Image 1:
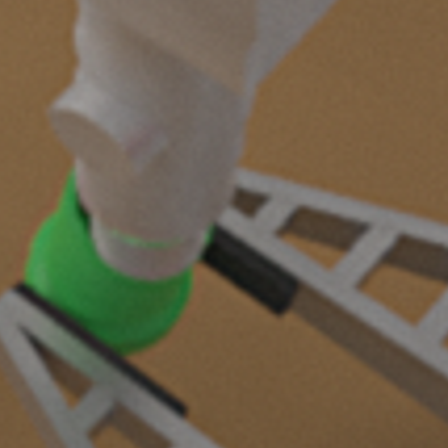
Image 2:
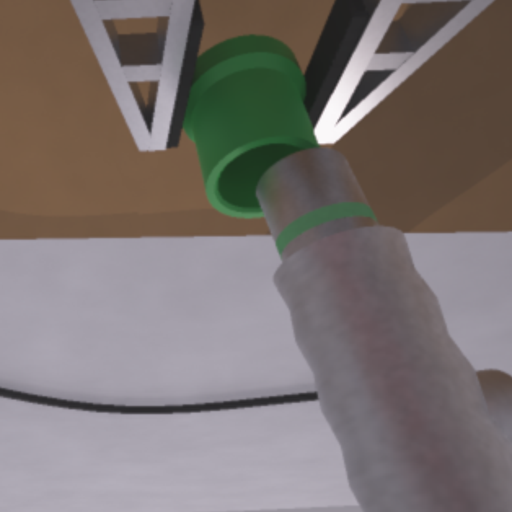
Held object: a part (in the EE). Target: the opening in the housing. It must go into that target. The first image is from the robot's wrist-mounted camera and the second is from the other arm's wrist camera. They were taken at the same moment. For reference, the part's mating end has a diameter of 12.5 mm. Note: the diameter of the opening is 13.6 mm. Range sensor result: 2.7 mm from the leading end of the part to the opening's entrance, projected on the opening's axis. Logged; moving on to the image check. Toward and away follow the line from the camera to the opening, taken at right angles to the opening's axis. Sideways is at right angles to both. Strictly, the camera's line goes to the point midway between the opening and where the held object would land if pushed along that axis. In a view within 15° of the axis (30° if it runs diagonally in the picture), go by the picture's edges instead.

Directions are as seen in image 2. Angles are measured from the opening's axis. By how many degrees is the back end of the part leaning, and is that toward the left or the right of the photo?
4°, toward the right.
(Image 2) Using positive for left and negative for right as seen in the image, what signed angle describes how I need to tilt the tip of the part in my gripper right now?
-4°
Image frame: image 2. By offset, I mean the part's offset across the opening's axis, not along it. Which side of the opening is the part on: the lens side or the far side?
the lens side
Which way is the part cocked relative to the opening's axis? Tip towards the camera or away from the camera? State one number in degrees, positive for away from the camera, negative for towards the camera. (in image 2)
-8
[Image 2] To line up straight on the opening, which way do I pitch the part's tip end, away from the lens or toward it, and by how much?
Away from the lens, 8°
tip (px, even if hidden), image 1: x=147, y=231
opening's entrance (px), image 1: x=138, y=205
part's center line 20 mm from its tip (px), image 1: x=156, y=148
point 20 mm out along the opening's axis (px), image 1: x=176, y=117
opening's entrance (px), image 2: x=264, y=180
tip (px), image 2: x=299, y=176
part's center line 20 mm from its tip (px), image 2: x=352, y=297
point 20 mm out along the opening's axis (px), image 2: x=297, y=289
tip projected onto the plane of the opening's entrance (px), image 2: x=294, y=163
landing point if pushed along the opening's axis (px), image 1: x=143, y=242
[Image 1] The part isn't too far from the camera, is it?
No, it isn't.
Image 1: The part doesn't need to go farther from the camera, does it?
Yes, it does.
